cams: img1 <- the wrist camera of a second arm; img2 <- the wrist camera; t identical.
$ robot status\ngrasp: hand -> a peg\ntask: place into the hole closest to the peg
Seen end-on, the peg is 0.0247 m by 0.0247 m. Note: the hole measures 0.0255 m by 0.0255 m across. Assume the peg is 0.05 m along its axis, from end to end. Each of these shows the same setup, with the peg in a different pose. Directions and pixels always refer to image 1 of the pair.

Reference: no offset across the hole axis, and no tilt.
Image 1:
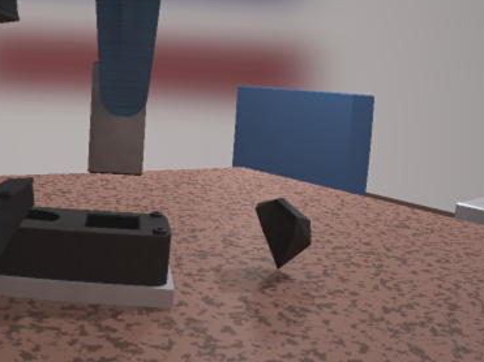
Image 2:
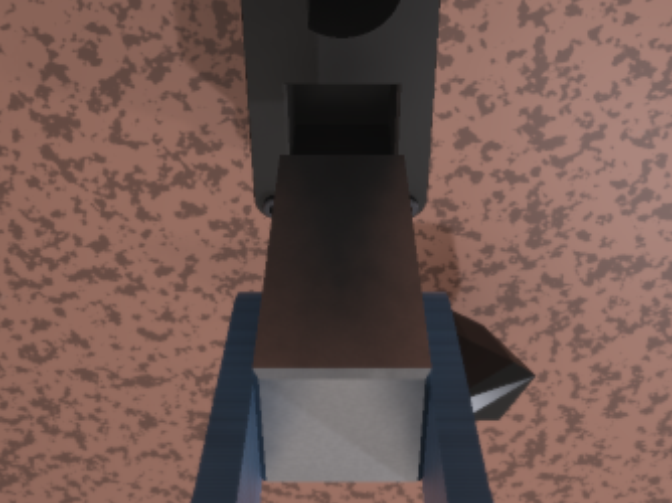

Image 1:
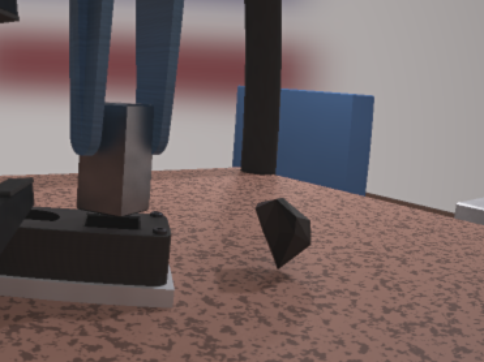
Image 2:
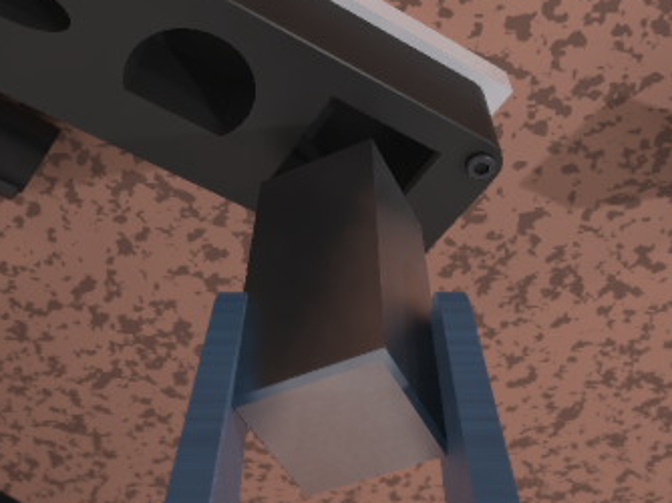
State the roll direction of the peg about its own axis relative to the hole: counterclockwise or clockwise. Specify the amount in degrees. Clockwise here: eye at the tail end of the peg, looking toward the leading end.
clockwise, 32.1°
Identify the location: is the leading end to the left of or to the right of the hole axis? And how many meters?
0.000 m
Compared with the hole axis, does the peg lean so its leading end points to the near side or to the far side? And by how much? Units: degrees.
near side, 1.4°
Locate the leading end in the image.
(112, 210)
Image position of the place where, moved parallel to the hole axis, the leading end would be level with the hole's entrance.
(112, 223)
